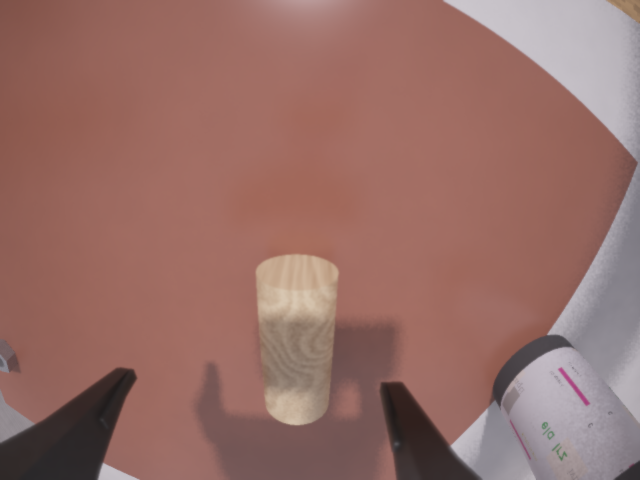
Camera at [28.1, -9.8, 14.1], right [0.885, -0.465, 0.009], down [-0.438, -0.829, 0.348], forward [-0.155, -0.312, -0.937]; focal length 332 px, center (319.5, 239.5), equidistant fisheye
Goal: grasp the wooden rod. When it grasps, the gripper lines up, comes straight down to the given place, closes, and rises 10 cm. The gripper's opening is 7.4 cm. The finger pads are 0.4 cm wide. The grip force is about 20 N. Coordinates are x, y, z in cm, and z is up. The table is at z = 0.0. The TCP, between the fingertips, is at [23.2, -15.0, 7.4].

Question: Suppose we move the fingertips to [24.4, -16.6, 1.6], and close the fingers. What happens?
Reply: It's held firmly, and lifts cleanly.

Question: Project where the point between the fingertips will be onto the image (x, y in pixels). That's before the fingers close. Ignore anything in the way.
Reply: [315, 305]

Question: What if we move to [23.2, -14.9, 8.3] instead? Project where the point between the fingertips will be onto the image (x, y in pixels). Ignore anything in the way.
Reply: [242, 406]

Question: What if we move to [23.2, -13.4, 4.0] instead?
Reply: [241, 288]

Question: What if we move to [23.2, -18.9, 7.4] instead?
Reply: [314, 452]
